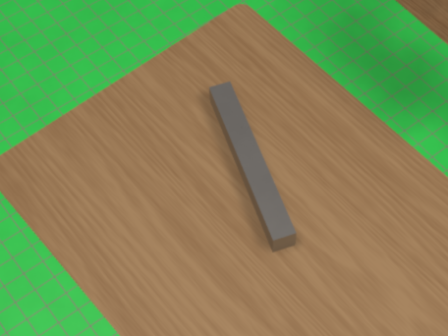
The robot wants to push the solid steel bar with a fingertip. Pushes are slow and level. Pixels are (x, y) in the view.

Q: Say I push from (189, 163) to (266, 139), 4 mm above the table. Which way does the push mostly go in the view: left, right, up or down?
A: right

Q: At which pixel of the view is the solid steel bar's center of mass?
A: (250, 163)

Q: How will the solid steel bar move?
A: It slides, and turns clockwise by about 25° (seen from above).
